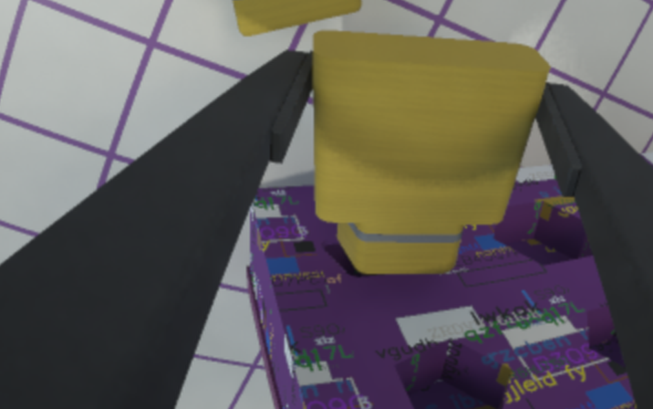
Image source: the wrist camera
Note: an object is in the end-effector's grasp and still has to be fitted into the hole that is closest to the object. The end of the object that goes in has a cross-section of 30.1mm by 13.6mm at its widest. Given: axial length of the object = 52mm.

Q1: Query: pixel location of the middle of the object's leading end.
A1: (401, 256)
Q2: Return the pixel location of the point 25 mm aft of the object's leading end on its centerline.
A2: (415, 166)
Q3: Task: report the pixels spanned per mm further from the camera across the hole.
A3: 2.4
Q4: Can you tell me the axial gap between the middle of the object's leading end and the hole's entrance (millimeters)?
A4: 7.3
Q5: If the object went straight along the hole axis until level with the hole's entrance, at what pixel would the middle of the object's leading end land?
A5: (398, 279)
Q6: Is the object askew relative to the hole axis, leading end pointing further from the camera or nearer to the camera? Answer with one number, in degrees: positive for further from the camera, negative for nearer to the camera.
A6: 0.0
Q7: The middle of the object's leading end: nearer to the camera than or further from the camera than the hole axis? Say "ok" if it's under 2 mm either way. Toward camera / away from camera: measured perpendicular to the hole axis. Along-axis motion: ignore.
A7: Nearer
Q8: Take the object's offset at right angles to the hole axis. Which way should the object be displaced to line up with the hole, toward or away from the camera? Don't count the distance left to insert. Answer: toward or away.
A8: away
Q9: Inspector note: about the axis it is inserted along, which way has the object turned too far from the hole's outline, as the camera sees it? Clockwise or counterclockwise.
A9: clockwise
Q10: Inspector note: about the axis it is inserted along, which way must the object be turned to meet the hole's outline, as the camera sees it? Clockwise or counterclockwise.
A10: counterclockwise
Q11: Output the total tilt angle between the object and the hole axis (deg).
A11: 0.0
